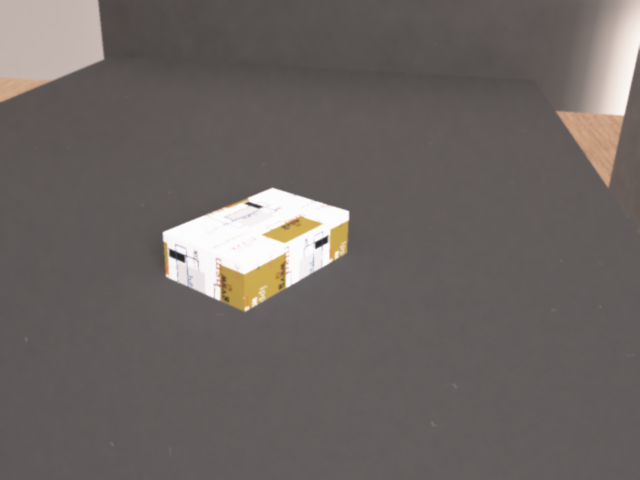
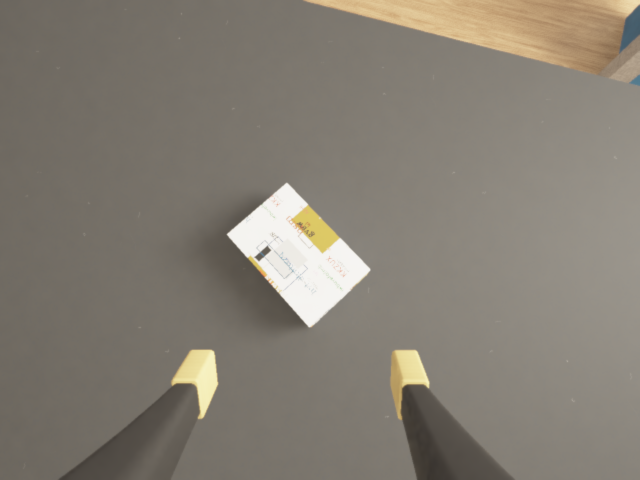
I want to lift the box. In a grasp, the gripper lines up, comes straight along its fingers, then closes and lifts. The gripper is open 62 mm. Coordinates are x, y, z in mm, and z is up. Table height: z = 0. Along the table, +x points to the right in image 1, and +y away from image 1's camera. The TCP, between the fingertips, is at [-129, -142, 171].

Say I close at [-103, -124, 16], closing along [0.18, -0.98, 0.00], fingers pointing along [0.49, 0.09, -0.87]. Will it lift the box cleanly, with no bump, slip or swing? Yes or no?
No
